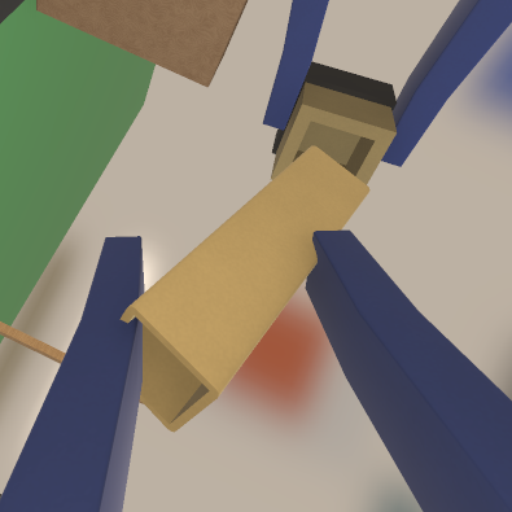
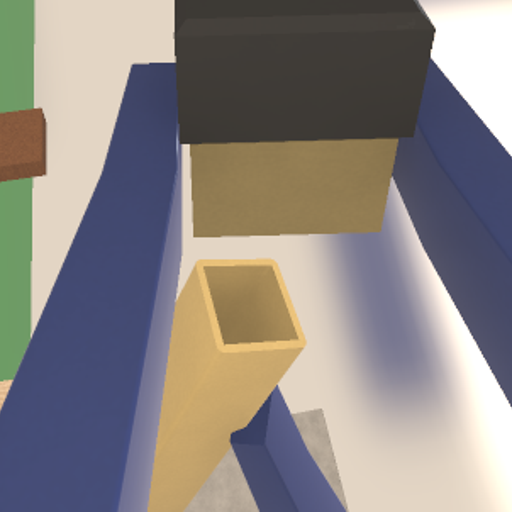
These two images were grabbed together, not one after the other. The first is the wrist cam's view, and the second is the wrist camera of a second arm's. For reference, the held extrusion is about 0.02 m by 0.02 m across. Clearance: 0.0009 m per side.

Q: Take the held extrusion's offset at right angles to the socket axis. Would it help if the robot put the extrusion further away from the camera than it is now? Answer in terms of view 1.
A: Yes
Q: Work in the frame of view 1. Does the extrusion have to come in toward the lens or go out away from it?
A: out
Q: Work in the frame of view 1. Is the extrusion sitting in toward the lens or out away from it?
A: in
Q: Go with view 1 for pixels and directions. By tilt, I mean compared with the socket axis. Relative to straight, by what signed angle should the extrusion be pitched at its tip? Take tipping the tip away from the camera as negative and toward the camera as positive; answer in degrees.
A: +7°
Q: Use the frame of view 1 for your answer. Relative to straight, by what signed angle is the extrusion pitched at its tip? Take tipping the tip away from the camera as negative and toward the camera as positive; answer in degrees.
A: -7°
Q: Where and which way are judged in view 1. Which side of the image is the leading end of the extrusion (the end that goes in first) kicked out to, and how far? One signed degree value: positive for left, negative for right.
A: -19°
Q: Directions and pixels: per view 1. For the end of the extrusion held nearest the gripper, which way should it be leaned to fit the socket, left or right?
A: right
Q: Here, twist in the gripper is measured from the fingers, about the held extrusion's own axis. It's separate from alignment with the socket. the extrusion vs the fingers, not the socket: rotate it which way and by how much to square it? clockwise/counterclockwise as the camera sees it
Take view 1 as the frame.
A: counterclockwise, 29°
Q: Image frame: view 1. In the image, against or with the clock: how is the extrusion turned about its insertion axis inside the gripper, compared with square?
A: with the clock
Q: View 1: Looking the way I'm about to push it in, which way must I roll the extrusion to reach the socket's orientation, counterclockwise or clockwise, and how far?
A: Counterclockwise, 13°.
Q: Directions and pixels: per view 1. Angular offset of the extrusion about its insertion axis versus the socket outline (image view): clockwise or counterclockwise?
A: clockwise
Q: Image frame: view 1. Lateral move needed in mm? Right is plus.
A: 2 mm
